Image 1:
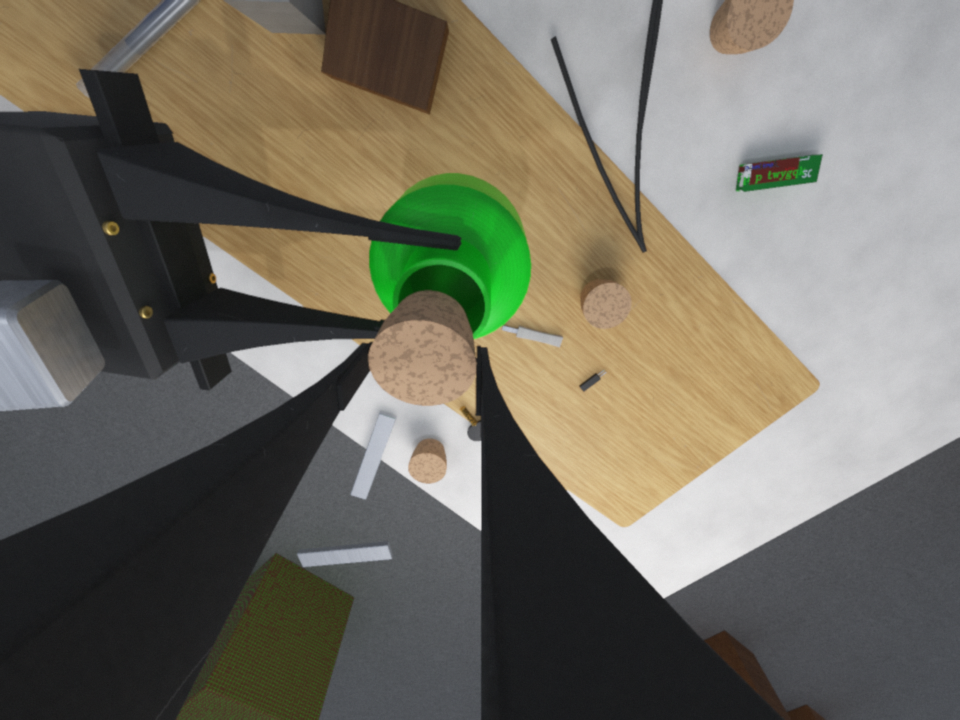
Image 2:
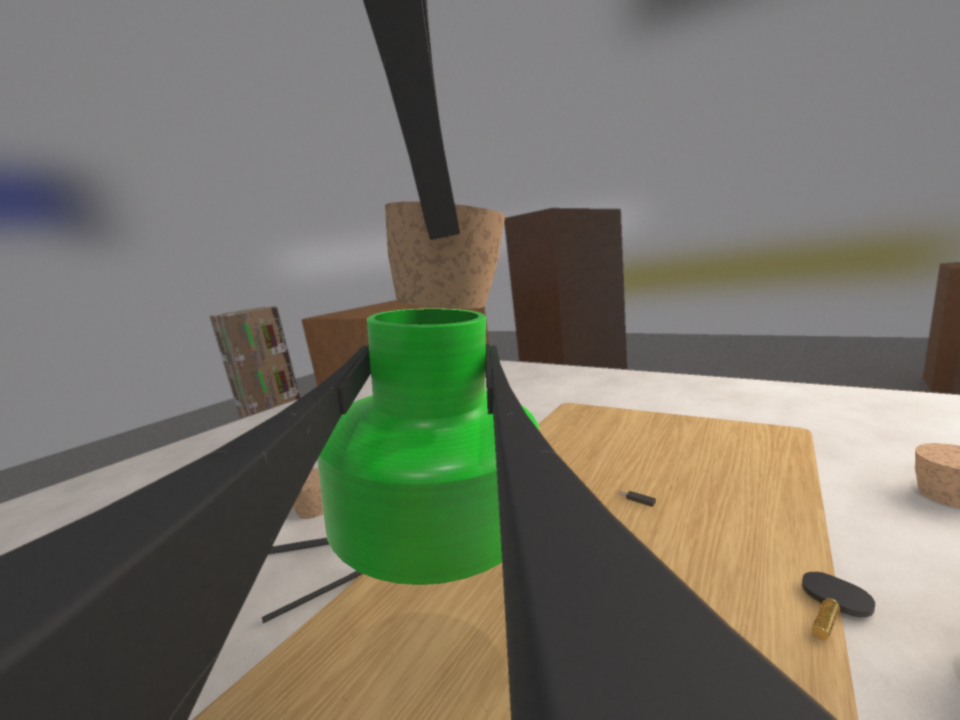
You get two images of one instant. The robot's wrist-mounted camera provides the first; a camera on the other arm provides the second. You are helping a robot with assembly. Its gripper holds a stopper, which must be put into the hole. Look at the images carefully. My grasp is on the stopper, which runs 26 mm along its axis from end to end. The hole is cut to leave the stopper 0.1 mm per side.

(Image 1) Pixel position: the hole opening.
[441, 306]

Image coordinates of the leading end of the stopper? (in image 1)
[431, 323]

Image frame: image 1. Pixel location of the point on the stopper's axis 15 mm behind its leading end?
[426, 346]

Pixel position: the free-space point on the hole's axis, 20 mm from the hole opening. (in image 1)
[435, 332]

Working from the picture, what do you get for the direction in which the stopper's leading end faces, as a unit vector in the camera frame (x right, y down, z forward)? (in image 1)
[0.01, -0.60, 0.80]

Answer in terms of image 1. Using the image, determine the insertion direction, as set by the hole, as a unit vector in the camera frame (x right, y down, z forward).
[0.03, -0.54, 0.84]

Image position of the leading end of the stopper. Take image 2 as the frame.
[441, 302]

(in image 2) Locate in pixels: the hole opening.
[427, 315]

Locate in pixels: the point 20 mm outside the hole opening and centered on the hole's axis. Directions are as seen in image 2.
[425, 250]

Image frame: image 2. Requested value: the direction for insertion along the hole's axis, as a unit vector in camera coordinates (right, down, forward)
[0.00, 0.97, 0.26]

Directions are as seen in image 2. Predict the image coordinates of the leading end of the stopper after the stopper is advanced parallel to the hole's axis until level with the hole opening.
[441, 317]

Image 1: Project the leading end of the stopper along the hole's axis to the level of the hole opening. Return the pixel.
[432, 317]

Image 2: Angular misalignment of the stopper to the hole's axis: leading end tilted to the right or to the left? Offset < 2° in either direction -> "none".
Left

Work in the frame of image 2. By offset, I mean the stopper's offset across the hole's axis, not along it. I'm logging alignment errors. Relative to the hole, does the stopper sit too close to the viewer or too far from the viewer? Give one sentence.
It sits too close to the viewer.

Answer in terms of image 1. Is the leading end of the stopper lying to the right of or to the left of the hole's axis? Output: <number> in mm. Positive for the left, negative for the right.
2

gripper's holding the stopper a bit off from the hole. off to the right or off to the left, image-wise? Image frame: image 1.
to the left

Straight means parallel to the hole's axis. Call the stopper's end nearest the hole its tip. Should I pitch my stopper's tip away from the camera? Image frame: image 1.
Yes.

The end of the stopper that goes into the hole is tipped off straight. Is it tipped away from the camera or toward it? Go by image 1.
toward

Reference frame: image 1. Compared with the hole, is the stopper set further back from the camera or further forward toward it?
Further back

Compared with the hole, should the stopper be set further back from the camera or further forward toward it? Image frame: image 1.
Further forward
